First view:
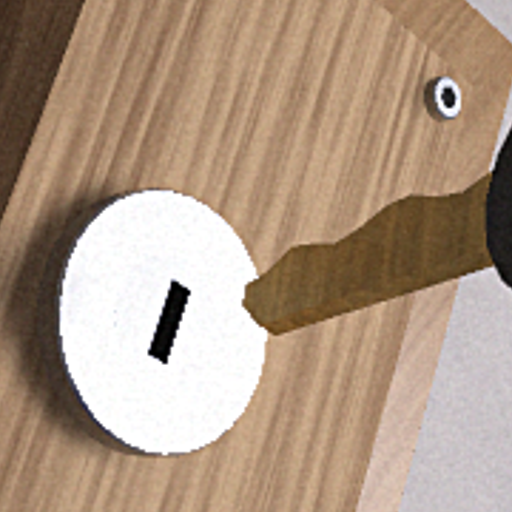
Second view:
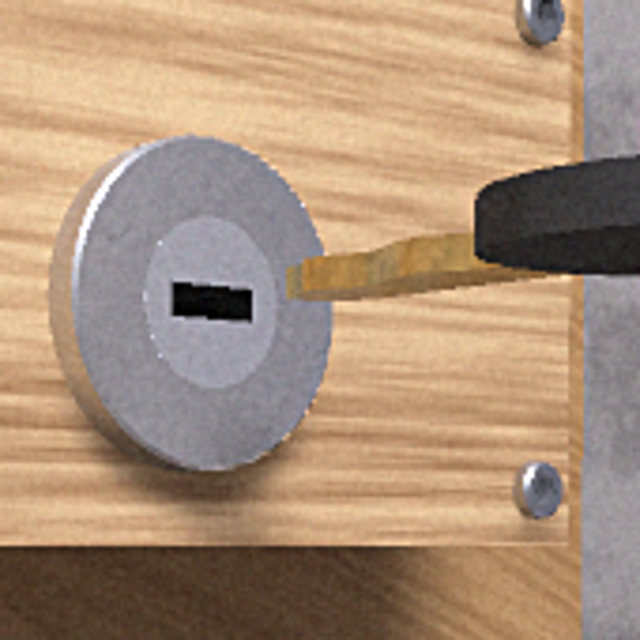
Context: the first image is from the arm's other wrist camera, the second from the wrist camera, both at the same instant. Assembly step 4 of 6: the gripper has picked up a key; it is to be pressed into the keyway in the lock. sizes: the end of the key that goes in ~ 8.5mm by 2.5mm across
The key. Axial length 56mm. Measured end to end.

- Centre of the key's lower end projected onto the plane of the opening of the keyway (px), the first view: [172, 310]
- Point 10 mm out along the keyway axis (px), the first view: [231, 314]
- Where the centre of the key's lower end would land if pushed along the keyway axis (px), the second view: [199, 301]
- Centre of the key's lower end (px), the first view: [252, 299]
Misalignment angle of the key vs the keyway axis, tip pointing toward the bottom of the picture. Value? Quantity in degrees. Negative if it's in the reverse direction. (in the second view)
-0.7
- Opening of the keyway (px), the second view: [212, 302]
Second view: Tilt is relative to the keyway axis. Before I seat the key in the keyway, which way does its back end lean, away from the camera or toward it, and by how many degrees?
Toward the camera, by 9.2 degrees.
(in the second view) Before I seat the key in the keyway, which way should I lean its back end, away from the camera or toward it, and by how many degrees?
Away from the camera, by 9.2 degrees.
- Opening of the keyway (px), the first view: [169, 321]
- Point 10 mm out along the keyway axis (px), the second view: [291, 289]
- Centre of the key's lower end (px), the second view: [299, 284]
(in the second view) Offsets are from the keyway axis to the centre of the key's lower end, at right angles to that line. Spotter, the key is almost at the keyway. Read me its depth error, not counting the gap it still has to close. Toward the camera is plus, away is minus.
+1 mm
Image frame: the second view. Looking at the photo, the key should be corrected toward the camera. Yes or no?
No
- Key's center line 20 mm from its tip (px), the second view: [462, 260]
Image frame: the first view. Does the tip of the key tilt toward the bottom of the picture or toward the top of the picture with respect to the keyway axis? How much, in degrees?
Down, 8.9°
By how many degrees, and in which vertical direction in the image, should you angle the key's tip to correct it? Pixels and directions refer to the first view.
8.9° up
